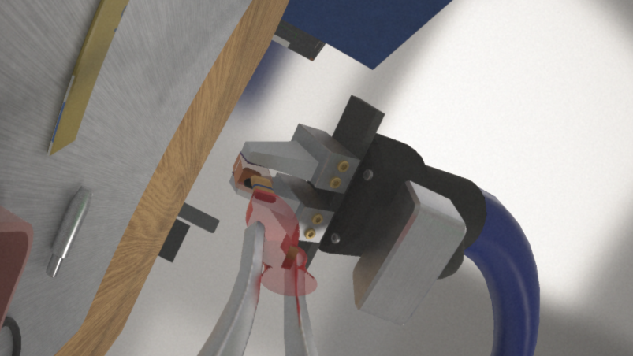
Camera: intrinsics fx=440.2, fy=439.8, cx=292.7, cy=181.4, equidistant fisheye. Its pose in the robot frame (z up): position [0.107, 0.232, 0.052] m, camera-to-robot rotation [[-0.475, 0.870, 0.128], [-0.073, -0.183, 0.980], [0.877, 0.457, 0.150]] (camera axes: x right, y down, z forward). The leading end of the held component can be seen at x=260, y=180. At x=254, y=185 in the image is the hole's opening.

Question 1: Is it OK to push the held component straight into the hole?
No. Twist the held component 6° clockwise, as seen from its rear end. Move the held component 0.28 cm to the left and 0.39 cm further from the camera. Then guide it straight in.
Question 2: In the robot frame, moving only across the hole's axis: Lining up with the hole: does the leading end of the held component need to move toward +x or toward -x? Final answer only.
+x
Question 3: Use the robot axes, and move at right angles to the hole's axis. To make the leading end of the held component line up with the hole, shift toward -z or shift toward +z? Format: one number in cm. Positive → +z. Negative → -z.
0.04
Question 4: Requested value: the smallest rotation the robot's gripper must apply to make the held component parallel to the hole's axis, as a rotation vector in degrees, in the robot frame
[0, 0, 0]
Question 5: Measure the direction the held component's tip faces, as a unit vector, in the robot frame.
[-0.14, 0.97, -0.19]
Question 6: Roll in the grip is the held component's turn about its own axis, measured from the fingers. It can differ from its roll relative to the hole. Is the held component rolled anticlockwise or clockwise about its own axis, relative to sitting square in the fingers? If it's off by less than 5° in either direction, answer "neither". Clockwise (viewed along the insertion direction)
Anticlockwise
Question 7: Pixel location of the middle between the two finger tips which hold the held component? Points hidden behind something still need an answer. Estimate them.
x=275, y=240
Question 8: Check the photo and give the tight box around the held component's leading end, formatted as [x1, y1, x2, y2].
[250, 175, 270, 185]
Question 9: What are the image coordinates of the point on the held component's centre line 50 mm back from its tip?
x=279, y=249
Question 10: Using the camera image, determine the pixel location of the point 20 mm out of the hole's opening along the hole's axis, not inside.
x=259, y=207
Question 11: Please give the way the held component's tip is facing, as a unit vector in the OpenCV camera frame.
[-0.17, -0.39, 0.90]
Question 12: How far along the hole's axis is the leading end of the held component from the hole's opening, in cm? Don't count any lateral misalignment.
0.59 cm
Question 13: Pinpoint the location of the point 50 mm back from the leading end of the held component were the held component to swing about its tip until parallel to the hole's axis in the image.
x=279, y=249
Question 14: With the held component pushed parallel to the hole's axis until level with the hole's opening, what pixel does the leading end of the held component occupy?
x=258, y=174
